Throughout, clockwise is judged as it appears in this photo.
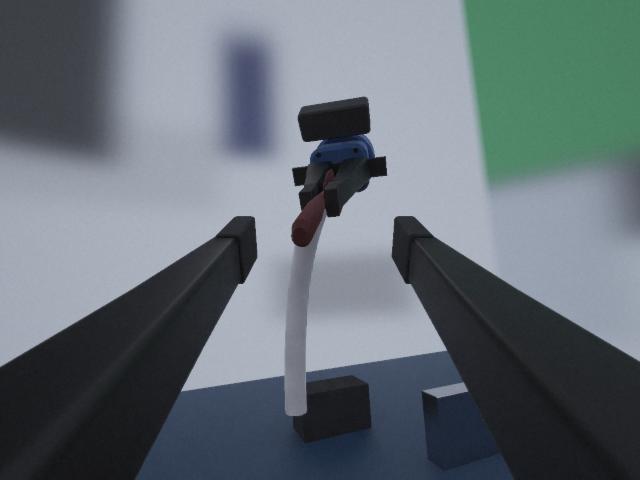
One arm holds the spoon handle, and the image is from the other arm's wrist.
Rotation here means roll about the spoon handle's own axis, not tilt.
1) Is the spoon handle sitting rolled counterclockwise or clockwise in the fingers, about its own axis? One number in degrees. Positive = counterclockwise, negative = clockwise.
-13
